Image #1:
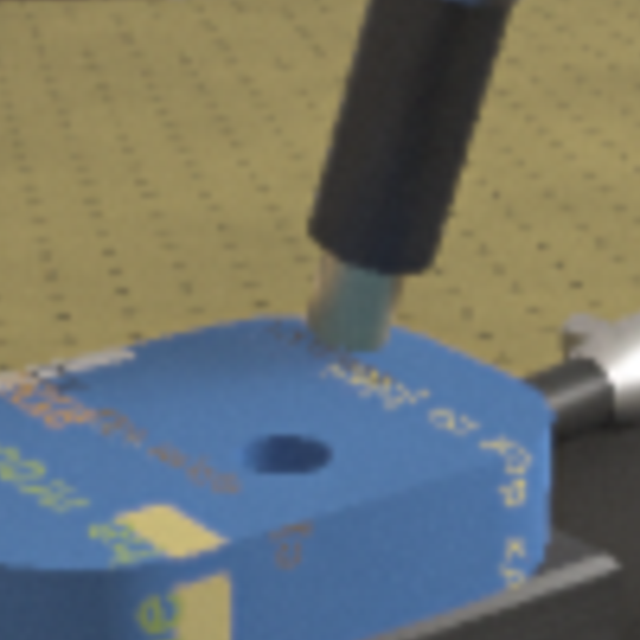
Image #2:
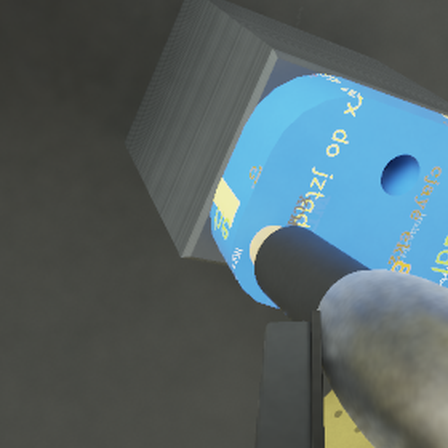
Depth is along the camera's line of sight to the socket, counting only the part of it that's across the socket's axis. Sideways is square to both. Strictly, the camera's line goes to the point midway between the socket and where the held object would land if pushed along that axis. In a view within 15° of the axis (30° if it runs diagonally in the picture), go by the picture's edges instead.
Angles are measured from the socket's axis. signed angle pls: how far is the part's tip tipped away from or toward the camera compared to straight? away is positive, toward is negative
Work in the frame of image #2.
+13°

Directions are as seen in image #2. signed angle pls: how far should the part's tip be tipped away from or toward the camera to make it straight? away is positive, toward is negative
-13°

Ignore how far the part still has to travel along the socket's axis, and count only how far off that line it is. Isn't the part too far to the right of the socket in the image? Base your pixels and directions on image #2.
No

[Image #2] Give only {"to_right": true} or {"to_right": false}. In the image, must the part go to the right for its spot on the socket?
{"to_right": true}

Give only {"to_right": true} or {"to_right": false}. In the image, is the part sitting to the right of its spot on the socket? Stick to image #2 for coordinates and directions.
{"to_right": false}
